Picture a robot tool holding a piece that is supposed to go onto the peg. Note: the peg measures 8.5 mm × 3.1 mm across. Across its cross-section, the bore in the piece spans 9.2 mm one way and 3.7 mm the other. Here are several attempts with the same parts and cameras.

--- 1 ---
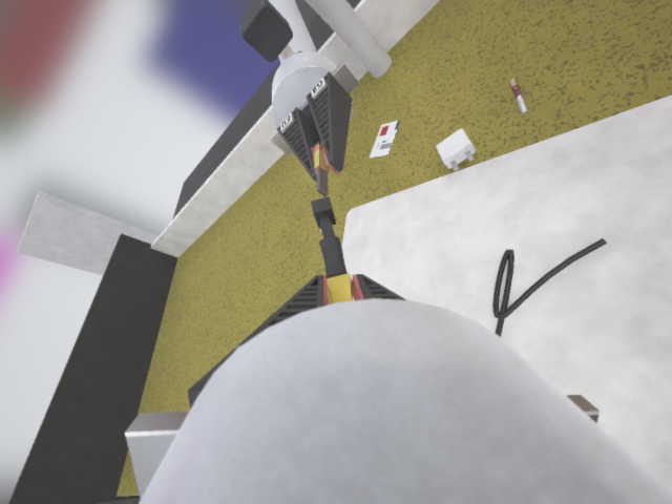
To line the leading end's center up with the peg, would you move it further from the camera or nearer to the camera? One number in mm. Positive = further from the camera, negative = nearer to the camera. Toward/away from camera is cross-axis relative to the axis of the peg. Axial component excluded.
0.2
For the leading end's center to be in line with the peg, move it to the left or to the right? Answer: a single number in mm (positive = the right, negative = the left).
0.2
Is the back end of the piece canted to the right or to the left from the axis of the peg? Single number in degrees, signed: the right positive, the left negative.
8.8
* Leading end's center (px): (322, 206)

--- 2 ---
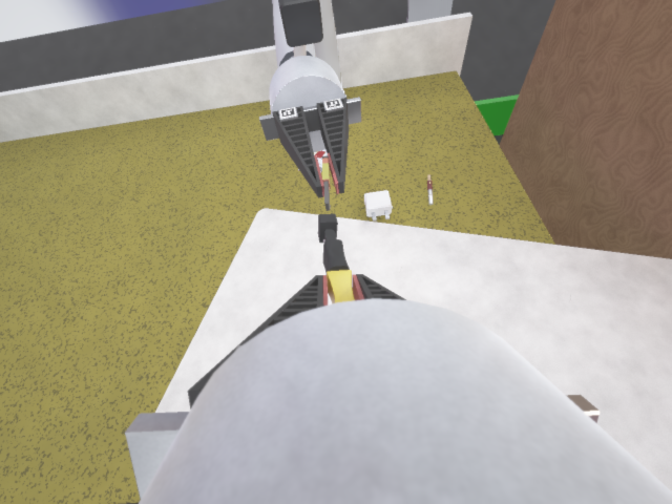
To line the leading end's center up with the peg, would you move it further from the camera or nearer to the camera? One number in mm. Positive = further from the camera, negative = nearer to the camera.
-4.6
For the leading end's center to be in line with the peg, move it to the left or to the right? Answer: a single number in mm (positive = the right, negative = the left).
1.1
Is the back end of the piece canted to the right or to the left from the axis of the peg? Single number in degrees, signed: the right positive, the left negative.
6.0
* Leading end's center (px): (326, 224)

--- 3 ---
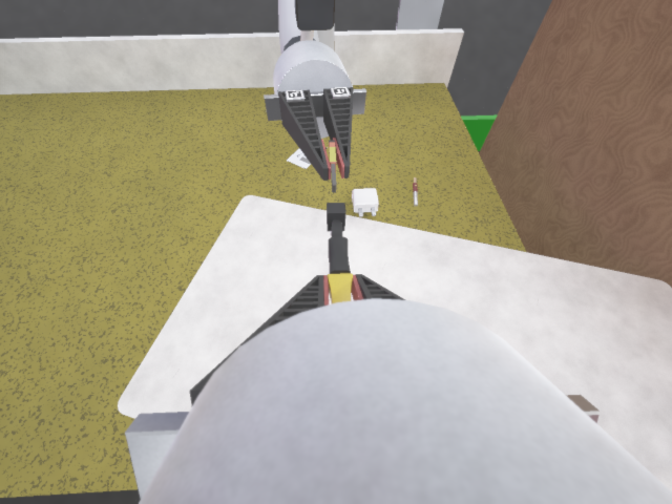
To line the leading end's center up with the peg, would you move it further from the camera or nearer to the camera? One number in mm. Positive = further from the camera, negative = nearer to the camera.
0.0
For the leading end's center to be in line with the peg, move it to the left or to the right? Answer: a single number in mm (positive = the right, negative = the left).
0.0
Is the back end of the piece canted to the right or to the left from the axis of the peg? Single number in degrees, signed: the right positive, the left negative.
0.0
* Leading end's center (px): (335, 211)
